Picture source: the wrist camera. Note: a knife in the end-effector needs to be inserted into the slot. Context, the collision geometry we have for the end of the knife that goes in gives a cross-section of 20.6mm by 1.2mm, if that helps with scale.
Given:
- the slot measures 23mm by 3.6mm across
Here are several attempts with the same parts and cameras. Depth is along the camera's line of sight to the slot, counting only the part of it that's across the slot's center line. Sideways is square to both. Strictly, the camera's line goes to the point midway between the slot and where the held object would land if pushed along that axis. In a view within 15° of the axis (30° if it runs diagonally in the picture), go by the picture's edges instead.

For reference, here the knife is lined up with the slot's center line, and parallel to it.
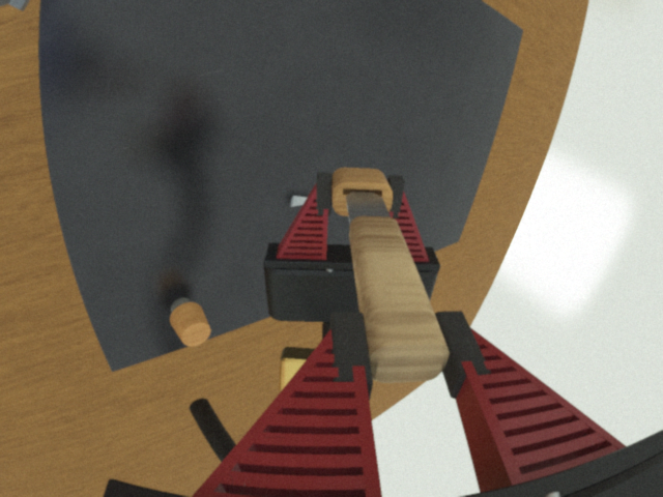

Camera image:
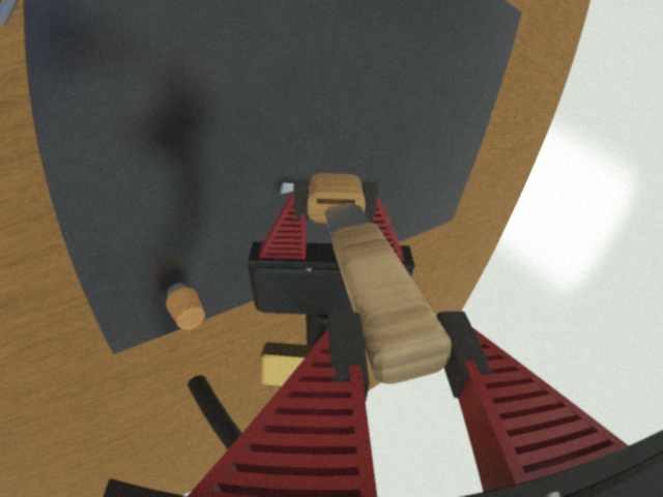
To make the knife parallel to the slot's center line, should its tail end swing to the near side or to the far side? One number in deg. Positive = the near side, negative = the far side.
-9
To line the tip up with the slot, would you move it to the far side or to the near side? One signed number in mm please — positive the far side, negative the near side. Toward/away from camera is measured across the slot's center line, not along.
2.2
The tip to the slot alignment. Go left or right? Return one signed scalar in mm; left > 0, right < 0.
2.3
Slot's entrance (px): x=335, y=202
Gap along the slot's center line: 8.5 mm

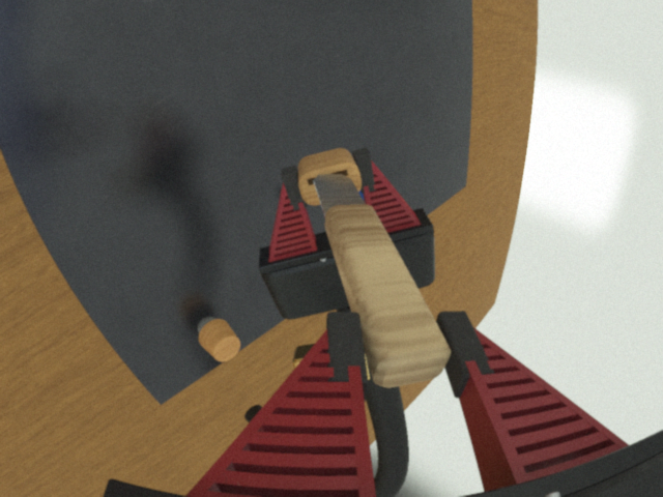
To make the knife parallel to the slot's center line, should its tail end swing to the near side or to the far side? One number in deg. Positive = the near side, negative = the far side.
4
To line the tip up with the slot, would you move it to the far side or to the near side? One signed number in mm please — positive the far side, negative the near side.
1.8
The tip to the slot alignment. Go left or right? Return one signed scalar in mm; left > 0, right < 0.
1.6
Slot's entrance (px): x=327, y=177
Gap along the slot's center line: 0.7 mm

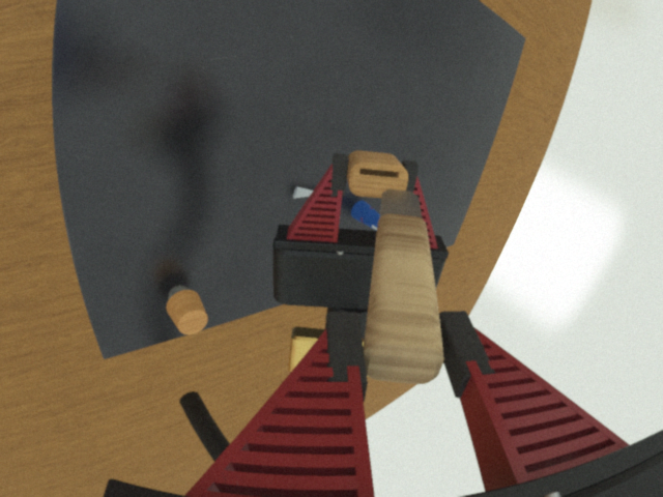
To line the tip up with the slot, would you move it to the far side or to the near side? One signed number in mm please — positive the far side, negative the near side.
-12.4
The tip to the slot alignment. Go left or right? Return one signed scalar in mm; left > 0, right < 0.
5.4
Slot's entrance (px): x=379, y=173
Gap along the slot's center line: 8.4 mm

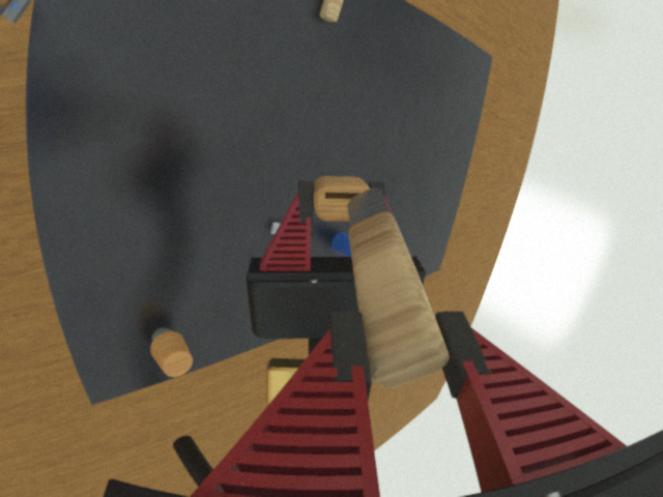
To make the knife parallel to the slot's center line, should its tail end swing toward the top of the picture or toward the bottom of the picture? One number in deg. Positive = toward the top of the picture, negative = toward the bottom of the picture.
7
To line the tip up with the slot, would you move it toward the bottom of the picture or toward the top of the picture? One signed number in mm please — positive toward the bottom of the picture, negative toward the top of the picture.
2.2
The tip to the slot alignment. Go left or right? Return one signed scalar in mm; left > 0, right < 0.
10.1
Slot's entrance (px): x=344, y=195
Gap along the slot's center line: 2.1 mm

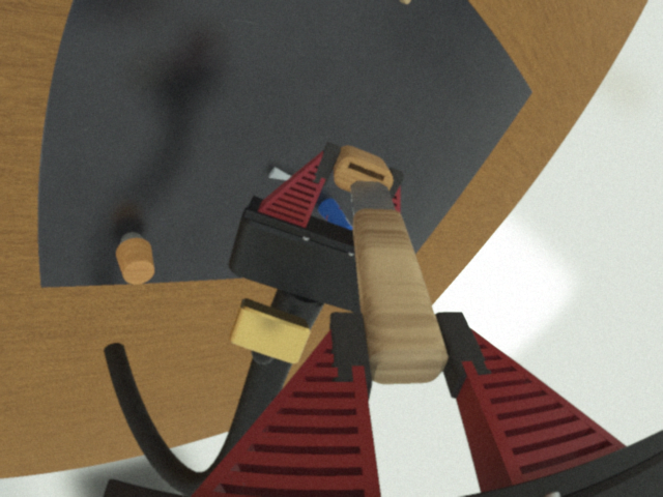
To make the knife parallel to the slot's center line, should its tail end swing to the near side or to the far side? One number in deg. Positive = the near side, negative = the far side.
3
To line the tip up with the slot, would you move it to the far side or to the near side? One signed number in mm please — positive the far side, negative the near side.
-1.7
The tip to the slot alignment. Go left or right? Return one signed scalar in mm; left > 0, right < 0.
-1.3
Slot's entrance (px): x=366, y=172
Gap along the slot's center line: 11.6 mm

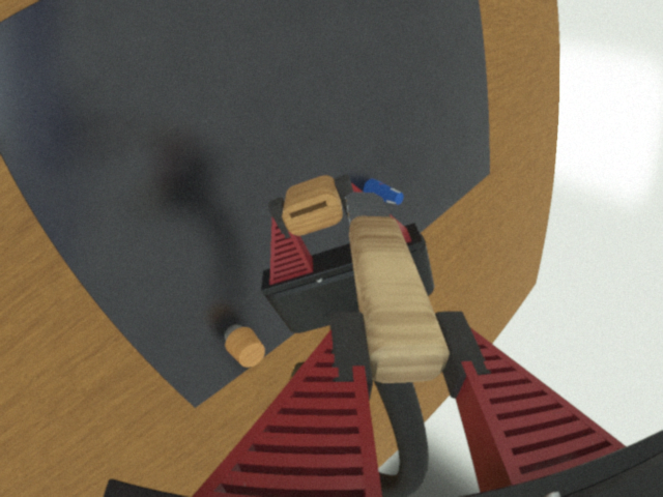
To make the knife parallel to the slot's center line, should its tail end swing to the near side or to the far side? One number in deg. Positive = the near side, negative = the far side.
-5
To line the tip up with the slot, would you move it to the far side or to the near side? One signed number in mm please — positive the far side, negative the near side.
8.0
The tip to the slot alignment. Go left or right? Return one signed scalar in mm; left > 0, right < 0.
32.6
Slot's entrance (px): x=308, y=210
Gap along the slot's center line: 0.5 mm

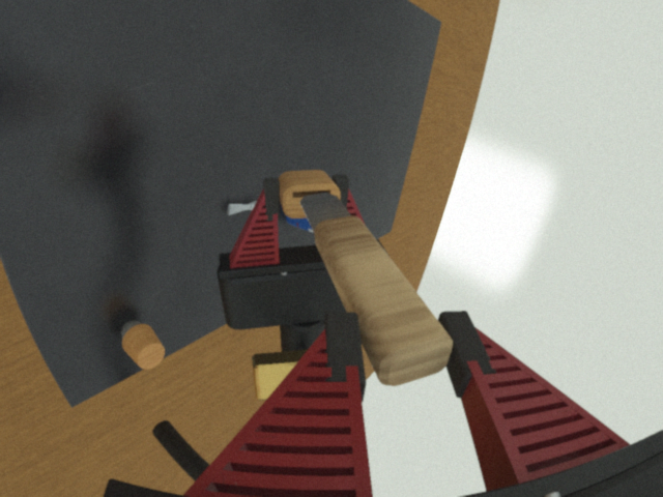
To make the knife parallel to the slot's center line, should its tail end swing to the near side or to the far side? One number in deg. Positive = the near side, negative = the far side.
0
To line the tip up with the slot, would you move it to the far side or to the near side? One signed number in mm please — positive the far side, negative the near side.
2.7
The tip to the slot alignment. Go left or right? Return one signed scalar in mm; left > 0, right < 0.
1.7
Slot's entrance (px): x=311, y=194
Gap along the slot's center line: 9.4 mm
